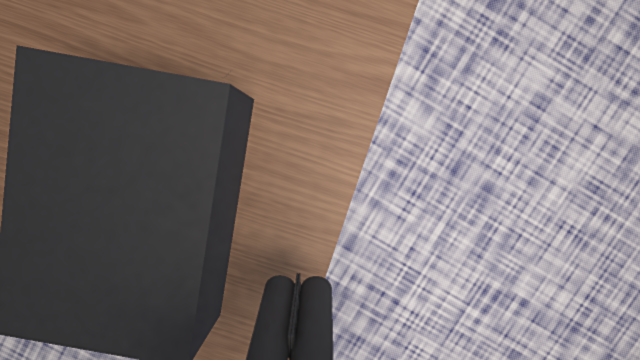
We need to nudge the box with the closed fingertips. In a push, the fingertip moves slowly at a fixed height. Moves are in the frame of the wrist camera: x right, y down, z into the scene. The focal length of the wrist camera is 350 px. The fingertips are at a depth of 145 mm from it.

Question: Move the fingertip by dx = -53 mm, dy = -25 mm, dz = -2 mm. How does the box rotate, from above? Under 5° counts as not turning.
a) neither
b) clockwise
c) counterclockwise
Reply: a
